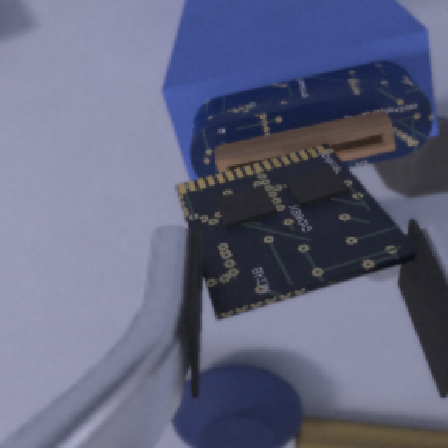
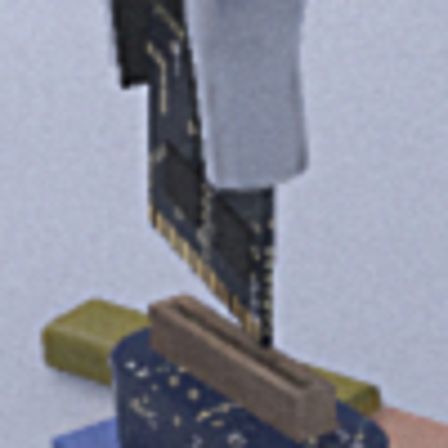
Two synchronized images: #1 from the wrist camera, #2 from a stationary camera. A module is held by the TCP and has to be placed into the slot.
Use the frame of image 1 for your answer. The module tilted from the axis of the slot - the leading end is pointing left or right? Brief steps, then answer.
Leading end at (252,166)
30 mm back along its center line: (302,254)
If it were straight, that would be at (259,256)
The difference has a component of 42.5 px right
At about 6.11 px/mm, that's 42.5 / 6.11 = 7.0 mm
Its tail end leans asin(7.0 / 30) = 13° that way, so its leading end points left
=> Left
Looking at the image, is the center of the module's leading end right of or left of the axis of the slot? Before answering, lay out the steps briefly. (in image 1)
Leading end at (252,166), slot at (305,155)
Gap along the axis ≈ 4.5 mm
Pushed straight in, it lands at (251,156)
Its miss has a component of 52.9 px left
Scale that way ≈ 4.66 px/mm
Offset = 52.9 / 4.66 = 11.4 mm
=> Left
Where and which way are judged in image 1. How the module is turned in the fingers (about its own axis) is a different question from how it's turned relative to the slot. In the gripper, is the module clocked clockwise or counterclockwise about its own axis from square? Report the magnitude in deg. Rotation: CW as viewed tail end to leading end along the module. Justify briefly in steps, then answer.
Across its leading end, its midline runs from (175,188) to (326,146)
Square in the fingers, that would run from (173,175) to (327,158)
So it's rolled about 10° counterclockwise
=> 10 degrees counterclockwise
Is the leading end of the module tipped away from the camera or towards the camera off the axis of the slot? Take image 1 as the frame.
Towards
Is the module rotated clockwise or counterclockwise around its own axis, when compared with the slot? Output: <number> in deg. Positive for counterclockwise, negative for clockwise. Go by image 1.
-4
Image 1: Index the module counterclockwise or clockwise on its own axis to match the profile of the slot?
Counterclockwise
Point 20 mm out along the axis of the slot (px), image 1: (317,206)
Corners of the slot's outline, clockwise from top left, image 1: (227,167), (382,135), (383,143), (230,175)
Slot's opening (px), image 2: (239,343)
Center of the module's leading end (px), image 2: (208,283)
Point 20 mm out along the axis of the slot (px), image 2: (230,214)
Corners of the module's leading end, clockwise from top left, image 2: (147,221), (156,218), (272,346), (262,350)
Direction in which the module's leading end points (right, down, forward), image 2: [-0.09, 0.74, 0.67]
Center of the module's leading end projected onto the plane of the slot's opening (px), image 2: (211,311)
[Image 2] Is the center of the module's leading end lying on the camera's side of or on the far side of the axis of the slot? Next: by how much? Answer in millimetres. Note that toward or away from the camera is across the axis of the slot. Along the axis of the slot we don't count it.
10.9 mm to the far side
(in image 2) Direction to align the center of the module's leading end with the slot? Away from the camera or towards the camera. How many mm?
10.9 mm towards
